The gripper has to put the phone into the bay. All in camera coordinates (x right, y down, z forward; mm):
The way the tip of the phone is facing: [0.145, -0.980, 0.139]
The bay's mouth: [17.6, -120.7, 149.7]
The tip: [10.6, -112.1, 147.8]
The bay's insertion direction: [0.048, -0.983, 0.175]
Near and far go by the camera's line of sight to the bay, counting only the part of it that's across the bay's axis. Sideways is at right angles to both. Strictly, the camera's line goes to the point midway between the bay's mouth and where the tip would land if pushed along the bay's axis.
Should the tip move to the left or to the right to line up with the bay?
Right
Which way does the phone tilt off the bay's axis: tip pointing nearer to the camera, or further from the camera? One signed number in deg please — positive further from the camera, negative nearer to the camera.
-2
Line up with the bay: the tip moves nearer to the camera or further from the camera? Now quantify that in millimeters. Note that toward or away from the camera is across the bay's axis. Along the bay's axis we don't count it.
Further, 1 mm
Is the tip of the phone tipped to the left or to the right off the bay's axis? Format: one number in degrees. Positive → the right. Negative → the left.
6
